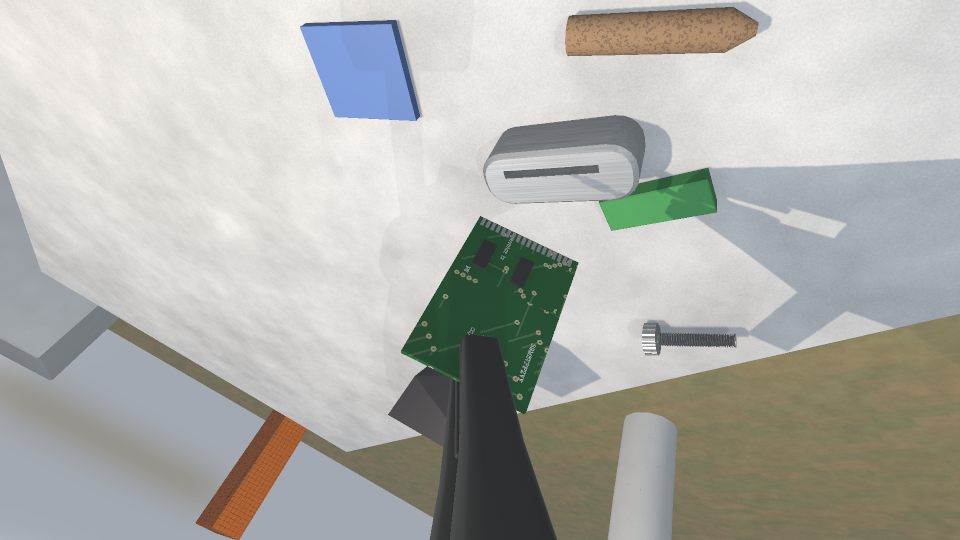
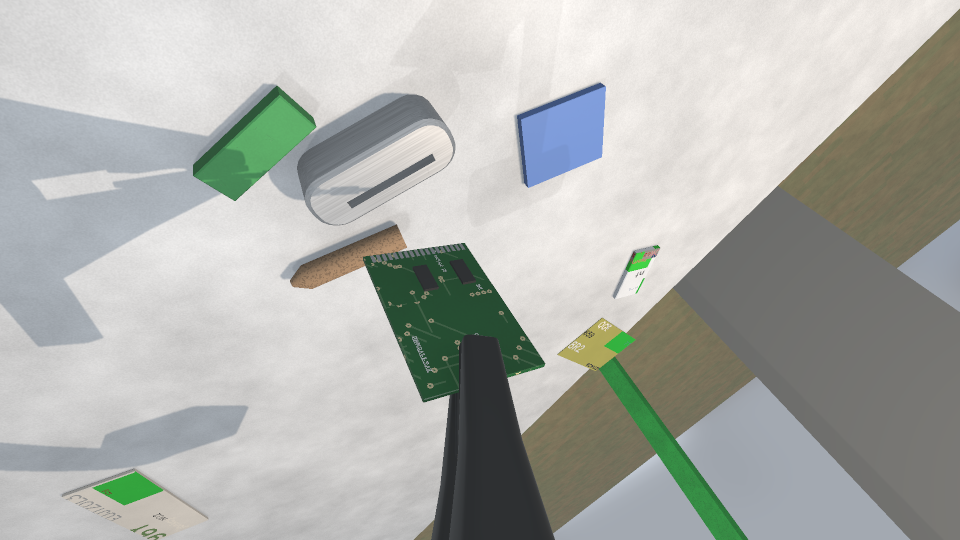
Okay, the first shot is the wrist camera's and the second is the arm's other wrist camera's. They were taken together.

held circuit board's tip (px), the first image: (528, 240)
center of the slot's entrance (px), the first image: (549, 172)
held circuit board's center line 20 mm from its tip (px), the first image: (510, 280)
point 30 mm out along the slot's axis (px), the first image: (530, 217)
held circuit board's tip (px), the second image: (416, 250)
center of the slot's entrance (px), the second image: (391, 181)
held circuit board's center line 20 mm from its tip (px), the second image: (436, 287)
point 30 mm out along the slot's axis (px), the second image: (412, 224)
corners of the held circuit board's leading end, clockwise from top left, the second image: (363, 256), (464, 242), (463, 245), (363, 259)
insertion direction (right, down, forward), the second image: [-0.39, -0.67, 0.63]
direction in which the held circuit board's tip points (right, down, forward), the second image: [-0.43, -0.65, 0.63]
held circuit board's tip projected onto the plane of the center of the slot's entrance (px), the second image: (385, 185)
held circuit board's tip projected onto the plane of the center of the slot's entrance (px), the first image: (556, 171)
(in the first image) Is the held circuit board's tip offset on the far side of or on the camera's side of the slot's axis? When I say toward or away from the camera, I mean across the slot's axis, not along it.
camera's side
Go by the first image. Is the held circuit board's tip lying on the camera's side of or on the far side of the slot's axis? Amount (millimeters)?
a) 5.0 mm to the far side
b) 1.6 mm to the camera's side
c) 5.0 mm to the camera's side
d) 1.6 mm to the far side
b
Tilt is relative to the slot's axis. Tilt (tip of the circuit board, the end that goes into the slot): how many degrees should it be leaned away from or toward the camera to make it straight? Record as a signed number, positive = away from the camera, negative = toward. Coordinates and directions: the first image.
2°
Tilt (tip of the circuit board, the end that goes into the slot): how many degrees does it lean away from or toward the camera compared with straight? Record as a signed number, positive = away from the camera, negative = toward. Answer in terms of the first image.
-2°
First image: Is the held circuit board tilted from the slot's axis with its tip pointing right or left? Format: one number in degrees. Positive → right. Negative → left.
2
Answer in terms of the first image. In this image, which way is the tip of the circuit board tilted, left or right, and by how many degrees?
Right, 2 degrees
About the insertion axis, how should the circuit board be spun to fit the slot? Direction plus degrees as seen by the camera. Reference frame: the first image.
CCW 33°
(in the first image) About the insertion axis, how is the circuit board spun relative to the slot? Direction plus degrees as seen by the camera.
CW 33°
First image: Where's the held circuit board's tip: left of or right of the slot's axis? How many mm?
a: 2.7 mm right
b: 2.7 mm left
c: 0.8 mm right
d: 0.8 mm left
a
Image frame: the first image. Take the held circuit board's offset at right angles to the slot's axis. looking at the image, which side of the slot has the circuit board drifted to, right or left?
right
